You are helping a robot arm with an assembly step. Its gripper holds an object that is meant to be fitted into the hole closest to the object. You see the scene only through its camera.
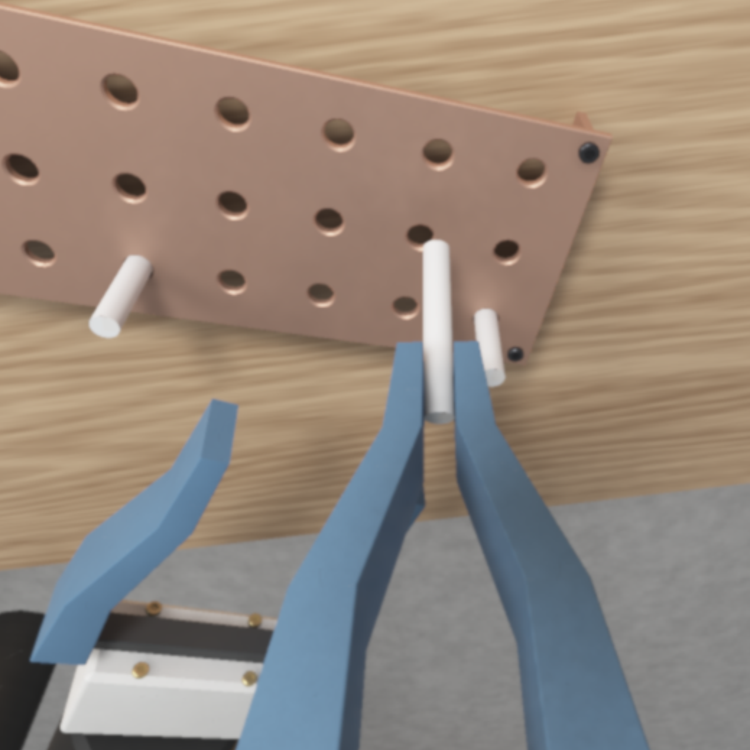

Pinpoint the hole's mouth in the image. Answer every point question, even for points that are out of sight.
(420, 237)
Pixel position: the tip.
(436, 248)
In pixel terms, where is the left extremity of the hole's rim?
(406, 237)
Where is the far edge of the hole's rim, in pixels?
(420, 248)
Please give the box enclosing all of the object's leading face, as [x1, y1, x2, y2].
[423, 240, 449, 256]
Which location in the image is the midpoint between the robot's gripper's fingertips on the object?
(438, 370)
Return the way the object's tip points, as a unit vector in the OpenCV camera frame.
[-0.05, -0.86, 0.50]
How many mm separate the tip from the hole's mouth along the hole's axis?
11.3 mm
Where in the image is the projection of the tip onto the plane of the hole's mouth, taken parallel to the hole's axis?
(435, 228)
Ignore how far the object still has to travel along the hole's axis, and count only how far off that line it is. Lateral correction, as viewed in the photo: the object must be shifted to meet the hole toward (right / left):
Left
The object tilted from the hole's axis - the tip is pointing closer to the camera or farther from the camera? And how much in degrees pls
19.3 degrees closer
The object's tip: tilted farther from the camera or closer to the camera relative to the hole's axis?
Closer
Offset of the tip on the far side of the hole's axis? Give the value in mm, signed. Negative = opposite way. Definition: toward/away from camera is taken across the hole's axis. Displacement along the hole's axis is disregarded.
-3.3
